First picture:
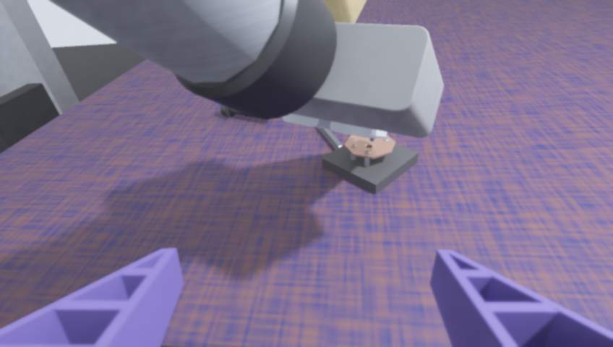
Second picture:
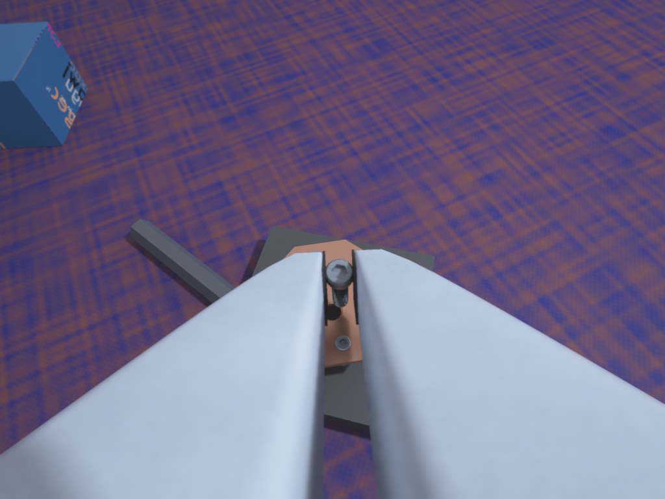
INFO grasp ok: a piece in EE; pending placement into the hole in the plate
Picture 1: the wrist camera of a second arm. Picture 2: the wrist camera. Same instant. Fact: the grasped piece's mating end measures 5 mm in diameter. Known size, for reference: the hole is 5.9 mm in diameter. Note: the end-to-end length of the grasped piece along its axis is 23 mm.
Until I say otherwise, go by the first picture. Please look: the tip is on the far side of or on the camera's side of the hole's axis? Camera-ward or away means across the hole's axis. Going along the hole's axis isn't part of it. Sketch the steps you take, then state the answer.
The first picture: tip at (372, 140), hole at (369, 145)
The second picture: tip at (340, 300), hole at (332, 311)
Let g be the gap along the axis, d the offset away from the first picture's camera, and s the offset to the right in the first picture
s ≈ 2.9 mm
In the first picture it looks 5.4 mm out along the axis: 0.85 g + 0.52 d = 5.4
In the second picture it looks 3.1 mm out along the axis: 0.42 g + 0.86 d + 0.29 s = 3.1
Solving: g = 6.8 mm, d = -0.7 mm
So: Camera's side

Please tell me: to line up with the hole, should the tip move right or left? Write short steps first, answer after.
Tip at (372, 140), hole at (369, 145)
Gap along the axis ≈ 6.7 mm
Pushed straight in, it lands at (372, 146)
Its miss has a component of 3.1 px right
Scale that way ≈ 1.07 px/mm
Offset = 3.1 / 1.07 = 2.9 mm
So: Left
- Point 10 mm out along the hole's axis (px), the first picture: (369, 136)
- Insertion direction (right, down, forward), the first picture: [0.09, 0.81, 0.58]
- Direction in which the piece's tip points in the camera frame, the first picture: [0.15, 0.74, 0.66]
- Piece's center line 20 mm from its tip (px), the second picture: (339, 276)
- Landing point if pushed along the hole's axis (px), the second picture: (341, 309)
